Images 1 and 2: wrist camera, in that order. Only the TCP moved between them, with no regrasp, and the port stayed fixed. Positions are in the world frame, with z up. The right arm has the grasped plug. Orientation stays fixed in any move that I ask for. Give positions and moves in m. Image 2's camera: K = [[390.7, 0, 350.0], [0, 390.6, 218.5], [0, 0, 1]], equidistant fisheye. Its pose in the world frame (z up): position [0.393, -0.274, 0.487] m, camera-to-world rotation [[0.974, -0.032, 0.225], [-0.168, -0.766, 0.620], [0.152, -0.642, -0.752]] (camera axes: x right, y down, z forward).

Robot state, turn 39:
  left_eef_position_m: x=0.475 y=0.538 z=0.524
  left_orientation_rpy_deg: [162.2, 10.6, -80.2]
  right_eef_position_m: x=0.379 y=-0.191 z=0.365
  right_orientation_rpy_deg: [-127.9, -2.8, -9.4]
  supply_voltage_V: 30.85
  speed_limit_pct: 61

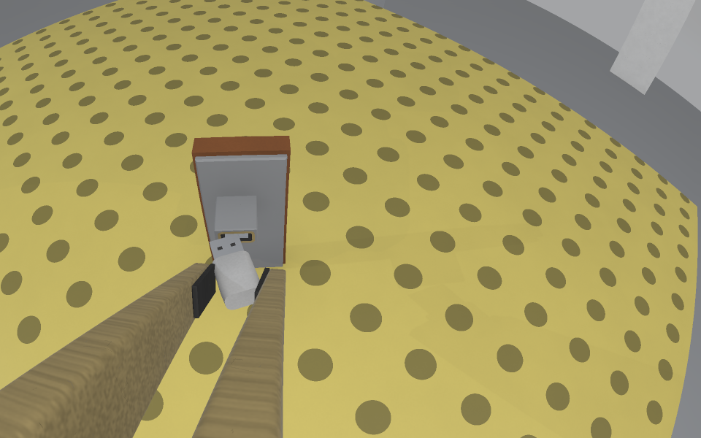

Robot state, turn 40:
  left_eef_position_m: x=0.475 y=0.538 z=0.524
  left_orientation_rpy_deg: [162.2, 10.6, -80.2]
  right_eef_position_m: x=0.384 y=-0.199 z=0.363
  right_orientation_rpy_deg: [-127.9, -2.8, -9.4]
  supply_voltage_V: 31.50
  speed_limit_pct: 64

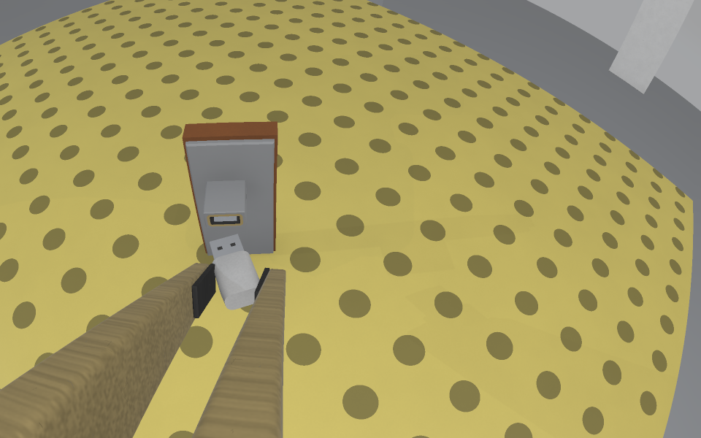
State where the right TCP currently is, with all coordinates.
x=0.384 y=-0.199 z=0.363
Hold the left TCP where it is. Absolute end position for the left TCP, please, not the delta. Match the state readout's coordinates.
x=0.475 y=0.538 z=0.524
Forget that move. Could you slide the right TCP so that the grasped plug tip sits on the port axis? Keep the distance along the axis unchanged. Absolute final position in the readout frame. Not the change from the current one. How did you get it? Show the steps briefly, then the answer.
Now at x=0.384 y=-0.199 z=0.363
Move by x=0.000 y=0.000 z=0.001
x: 0.384 + 0.000 = 0.384
y: -0.199 + 0.000 = -0.199
z: 0.363 + 0.001 = 0.364
=> x=0.384 y=-0.199 z=0.364
